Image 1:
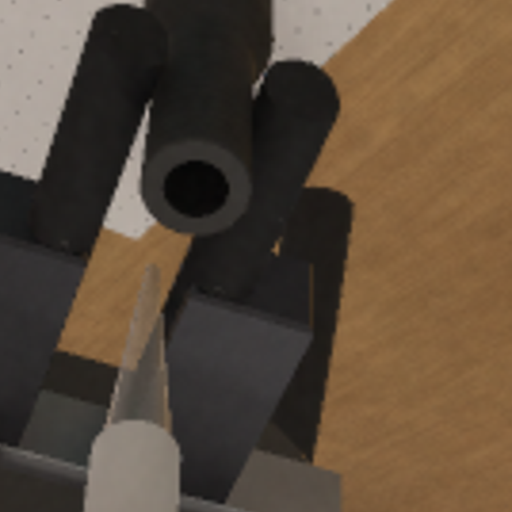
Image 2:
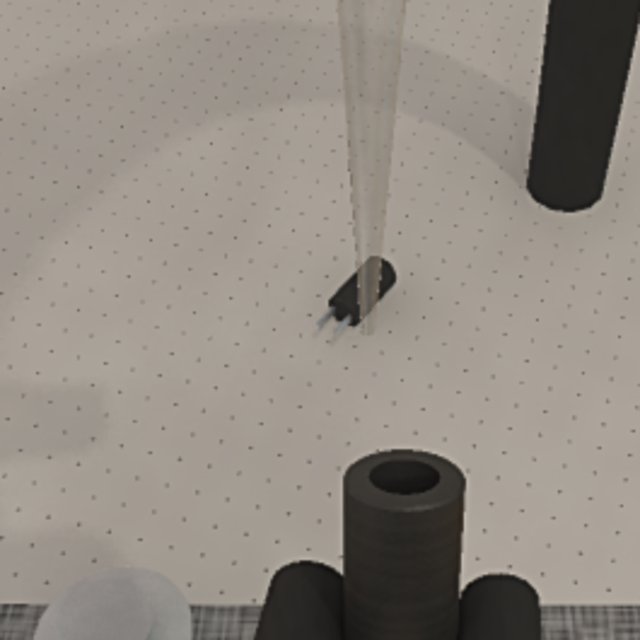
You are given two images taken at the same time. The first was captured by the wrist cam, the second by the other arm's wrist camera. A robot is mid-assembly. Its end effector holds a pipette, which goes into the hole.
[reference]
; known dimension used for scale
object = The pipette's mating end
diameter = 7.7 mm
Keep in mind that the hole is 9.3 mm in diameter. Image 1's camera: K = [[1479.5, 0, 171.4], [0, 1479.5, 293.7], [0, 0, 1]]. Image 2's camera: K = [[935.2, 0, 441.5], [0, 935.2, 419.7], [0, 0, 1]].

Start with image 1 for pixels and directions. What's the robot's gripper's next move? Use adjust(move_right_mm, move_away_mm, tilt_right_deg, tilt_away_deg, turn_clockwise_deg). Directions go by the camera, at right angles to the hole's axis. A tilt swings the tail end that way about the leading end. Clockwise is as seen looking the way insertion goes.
adjust(5.0, -0.7, -1, 3, 0)

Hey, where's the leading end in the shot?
(151, 268)

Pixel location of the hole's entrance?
(195, 189)

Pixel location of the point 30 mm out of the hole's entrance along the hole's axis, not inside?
(187, 310)

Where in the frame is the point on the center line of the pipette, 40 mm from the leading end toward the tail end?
(135, 454)

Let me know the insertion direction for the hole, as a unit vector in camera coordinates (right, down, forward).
[0.05, -0.56, 0.83]

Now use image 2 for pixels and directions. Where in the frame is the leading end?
(368, 333)

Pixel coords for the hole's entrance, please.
(404, 476)

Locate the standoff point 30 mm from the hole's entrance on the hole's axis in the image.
(410, 251)

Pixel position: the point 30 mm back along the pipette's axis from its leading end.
(370, 64)

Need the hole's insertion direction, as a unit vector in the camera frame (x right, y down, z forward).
[-0.04, 0.90, 0.44]

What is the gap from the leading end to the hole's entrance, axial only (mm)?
20.2 mm

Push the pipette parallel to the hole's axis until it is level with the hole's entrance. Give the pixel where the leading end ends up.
(367, 481)

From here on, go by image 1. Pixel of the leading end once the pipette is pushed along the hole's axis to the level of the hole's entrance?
(160, 190)
